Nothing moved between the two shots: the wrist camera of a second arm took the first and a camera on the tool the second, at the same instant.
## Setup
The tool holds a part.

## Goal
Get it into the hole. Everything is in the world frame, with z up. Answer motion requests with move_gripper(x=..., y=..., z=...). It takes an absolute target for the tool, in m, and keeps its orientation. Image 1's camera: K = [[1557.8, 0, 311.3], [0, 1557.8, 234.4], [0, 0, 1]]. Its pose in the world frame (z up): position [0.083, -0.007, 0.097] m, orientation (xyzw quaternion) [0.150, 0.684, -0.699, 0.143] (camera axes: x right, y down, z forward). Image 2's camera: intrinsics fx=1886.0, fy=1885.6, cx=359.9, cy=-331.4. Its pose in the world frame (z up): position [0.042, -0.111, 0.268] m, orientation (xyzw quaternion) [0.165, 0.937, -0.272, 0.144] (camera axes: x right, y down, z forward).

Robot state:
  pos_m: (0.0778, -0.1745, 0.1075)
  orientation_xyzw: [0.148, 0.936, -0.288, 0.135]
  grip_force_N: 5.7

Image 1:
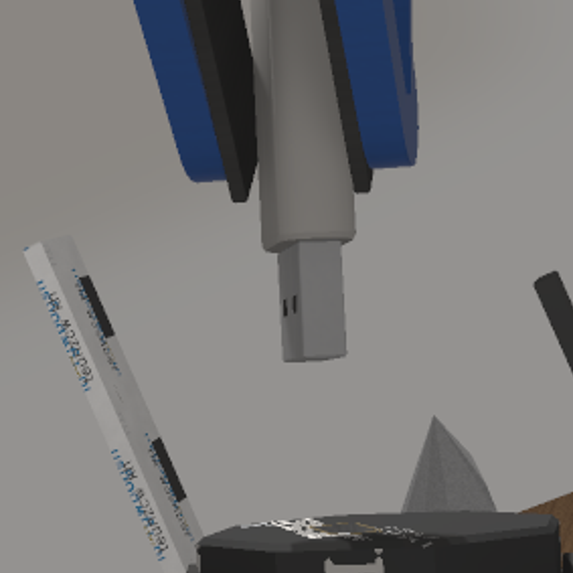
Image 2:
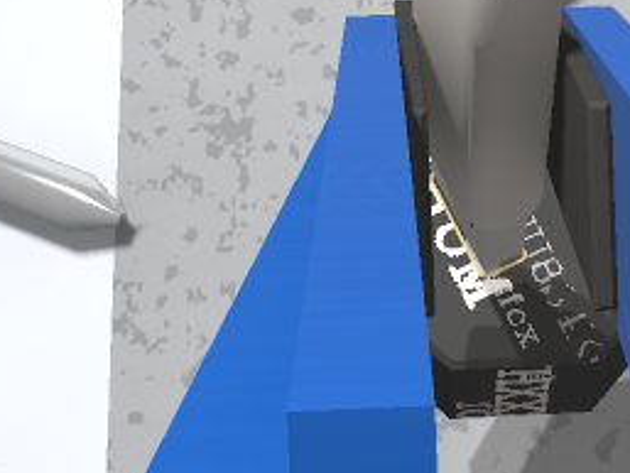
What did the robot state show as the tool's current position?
(0.0778, -0.1745, 0.1075)

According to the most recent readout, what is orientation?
[0.148, 0.936, -0.288, 0.135]
